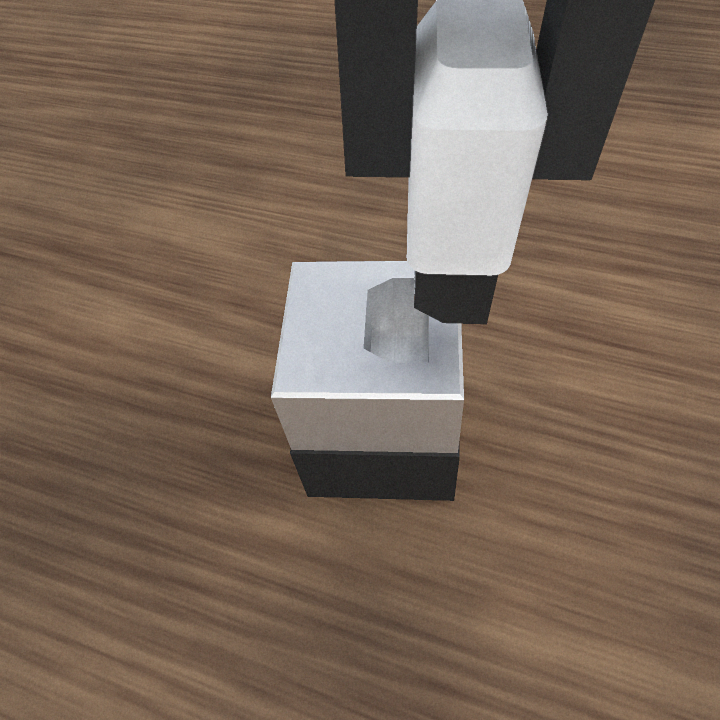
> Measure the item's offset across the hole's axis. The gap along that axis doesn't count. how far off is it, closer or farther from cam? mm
closer, 0.7 mm
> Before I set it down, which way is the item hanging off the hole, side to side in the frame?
Right
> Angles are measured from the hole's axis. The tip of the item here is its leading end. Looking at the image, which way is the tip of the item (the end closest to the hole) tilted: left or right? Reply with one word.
left
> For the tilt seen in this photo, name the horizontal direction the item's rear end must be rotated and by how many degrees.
Left, 3°
